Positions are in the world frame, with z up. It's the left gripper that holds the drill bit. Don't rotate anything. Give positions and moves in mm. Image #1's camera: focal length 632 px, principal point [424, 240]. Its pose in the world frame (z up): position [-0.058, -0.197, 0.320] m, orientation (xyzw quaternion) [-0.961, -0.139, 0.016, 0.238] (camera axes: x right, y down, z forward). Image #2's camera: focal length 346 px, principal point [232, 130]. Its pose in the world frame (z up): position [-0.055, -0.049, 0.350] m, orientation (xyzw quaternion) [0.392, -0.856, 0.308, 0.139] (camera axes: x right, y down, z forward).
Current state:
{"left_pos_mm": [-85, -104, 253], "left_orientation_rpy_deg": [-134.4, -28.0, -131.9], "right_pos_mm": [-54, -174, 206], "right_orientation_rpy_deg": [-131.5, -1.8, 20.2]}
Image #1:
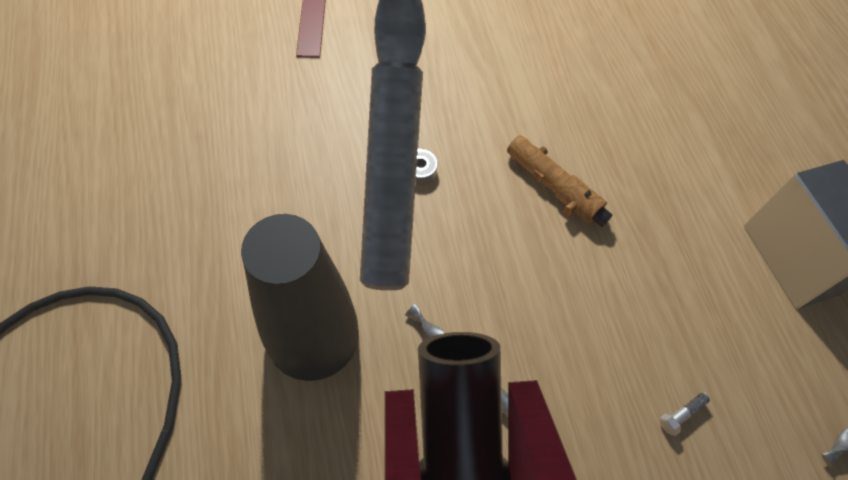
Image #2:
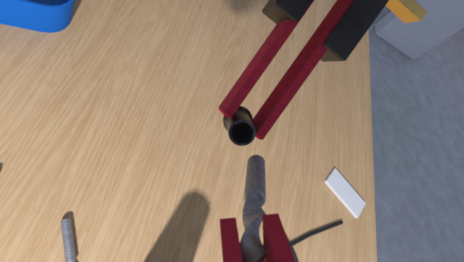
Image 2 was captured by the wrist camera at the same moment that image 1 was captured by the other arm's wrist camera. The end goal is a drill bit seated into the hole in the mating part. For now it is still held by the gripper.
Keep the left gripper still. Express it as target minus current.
[0, 0, 0]
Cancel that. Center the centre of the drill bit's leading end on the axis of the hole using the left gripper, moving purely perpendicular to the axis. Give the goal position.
[-72, -104, 258]
